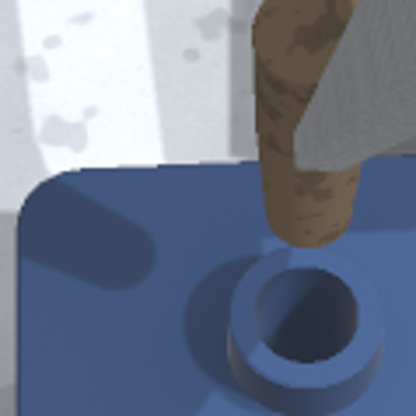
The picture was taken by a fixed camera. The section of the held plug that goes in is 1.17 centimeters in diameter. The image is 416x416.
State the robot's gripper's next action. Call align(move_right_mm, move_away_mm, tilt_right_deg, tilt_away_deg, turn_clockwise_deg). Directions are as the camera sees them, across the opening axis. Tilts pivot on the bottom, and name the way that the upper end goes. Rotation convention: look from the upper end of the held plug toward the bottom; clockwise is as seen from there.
align(0.1, -0.2, 0, 0, 0)
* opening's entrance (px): (305,314)
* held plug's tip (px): (308,210)
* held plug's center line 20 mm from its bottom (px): (312,118)
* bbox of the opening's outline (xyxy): [252, 266, 359, 363]
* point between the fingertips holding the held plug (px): (302,92)
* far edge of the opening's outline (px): (307,266)
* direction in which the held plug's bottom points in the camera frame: [0.03, 0.57, 0.82]

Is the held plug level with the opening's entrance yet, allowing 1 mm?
no
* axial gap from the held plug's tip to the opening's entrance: 25.4 mm
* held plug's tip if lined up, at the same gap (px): (309,211)
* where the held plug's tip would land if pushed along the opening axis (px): (304,312)
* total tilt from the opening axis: 0°
